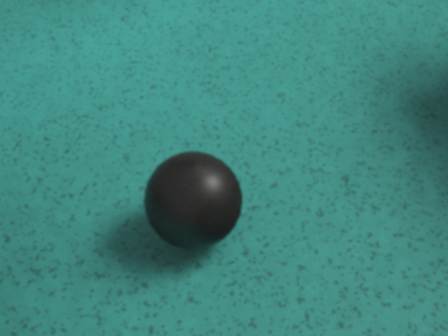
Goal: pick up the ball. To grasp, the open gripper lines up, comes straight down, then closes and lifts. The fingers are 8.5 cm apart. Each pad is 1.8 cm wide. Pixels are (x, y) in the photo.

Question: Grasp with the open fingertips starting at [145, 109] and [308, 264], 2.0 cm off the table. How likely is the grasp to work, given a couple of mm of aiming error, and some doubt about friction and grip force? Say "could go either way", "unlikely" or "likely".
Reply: could go either way
